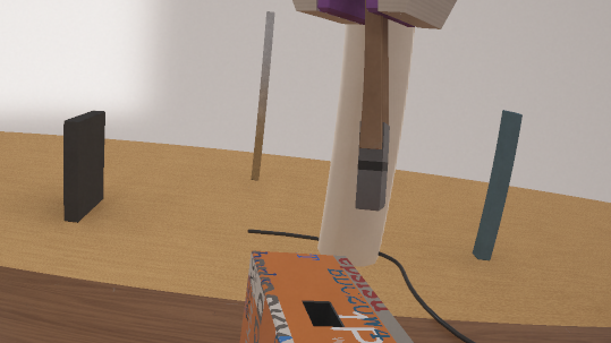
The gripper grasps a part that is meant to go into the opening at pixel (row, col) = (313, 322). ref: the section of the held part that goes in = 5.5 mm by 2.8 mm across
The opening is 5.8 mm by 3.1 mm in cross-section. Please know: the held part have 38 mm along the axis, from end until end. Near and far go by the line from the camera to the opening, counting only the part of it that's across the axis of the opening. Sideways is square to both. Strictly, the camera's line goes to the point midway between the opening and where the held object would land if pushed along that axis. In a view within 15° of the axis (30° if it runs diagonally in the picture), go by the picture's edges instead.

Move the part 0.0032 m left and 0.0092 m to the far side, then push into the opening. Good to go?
No. That move goes the wrong way. Swing the part's tail end 5° right and 7° to the near side, pivoting on its tip. Roll it 29° counterclockwise, as seen from its tail end. Move the part 0.0032 m left and 0.0092 m to the near side. Then push it straight in.

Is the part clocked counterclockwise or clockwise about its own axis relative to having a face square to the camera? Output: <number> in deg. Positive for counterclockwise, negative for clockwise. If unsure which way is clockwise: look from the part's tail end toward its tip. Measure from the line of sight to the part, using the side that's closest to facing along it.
-8
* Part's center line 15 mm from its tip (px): (376, 79)
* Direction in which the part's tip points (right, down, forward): [-0.04, 0.99, 0.13]
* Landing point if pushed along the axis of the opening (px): (356, 286)
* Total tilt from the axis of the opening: 8°
